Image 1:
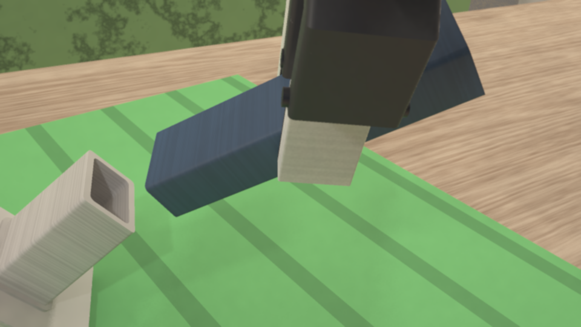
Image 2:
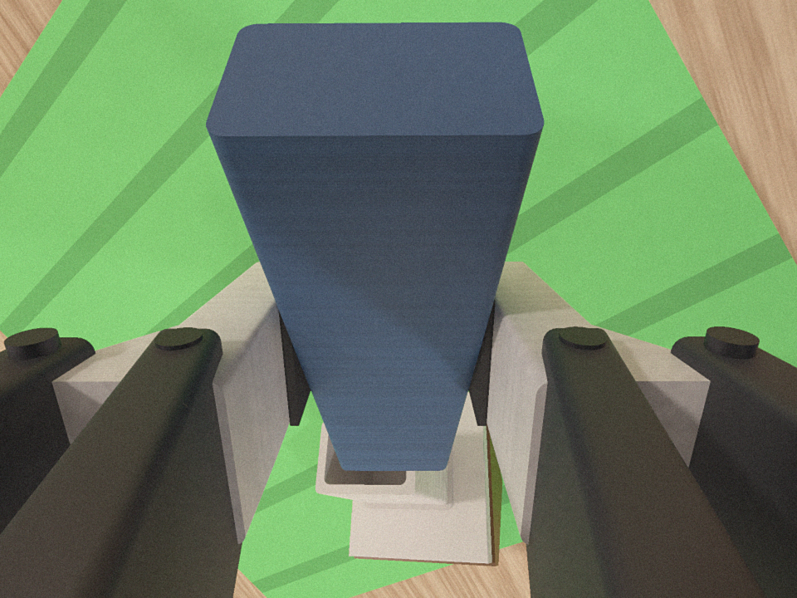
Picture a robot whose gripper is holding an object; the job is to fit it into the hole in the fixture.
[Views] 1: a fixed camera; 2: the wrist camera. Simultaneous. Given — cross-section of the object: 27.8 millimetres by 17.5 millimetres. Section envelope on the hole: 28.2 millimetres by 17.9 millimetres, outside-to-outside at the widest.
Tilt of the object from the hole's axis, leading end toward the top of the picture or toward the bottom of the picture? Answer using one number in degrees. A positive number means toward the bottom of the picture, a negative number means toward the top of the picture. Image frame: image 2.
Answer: 14
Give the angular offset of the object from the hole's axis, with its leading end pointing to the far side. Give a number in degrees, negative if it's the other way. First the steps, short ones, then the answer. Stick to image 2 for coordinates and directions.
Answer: Leading end at (394, 437)
50 mm back along its center line: (389, 350)
If it were straight, that would be at (307, 386)
The difference has a component of 51.2 px to the near side
At about 4.84 px/mm, that's 51.2 / 4.84 = 10.6 mm
Its tail end leans asin(10.6 / 50) = 12° that way, so its leading end points to the far side
Answer: 12
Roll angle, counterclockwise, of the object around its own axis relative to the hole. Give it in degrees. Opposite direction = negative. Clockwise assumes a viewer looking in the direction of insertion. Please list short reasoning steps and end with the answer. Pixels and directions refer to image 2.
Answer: Across its leading end, its midline runs from (342, 437) to (445, 437)
Matched to the hole, that would run from (342, 434) to (445, 439)
So it's rolled about 3° counterclockwise
Answer: 3
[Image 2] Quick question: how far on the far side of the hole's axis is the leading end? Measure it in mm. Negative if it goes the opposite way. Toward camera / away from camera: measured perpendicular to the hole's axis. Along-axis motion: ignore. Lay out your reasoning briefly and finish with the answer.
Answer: Image 2: leading end at (394, 437), hole at (365, 455)
Image 1: leading end at (167, 173), hole at (111, 189)
Let g be the gap along the axis, d the offset away from image 2's camera, and s the offset downward in image 2
s ≈ -8.2 mm
In image 2 it looks -5.3 mm out along the axis: 0.39 g + 0.92 d + 0.06 s = -5.3
In image 1 it looks 17.1 mm out along the axis: 0.9 g + 0.43 d = 17.1
Solving: g = 27.0 mm, d = -16.7 mm
Answer: -16.7
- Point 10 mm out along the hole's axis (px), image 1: (130, 173)
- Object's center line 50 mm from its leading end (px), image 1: (296, 117)
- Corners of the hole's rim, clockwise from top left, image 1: (94, 156), (129, 182), (129, 225), (89, 198)
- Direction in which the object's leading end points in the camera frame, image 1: [-0.88, 0.35, 0.32]
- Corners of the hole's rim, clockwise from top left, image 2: (328, 428), (407, 426), (406, 485), (323, 484)
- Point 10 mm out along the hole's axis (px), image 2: (353, 450)
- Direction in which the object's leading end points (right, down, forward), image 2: [0.01, 0.55, 0.83]
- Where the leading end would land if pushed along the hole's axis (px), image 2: (420, 452)
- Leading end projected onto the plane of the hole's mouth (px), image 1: (111, 221)
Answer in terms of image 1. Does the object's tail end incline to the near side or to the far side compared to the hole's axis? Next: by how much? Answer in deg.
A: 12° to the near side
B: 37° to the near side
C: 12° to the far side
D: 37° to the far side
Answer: A
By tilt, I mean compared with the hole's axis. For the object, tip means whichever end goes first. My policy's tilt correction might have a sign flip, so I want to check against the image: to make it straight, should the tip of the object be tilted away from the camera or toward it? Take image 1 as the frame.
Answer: The tip should be tilted toward the camera.
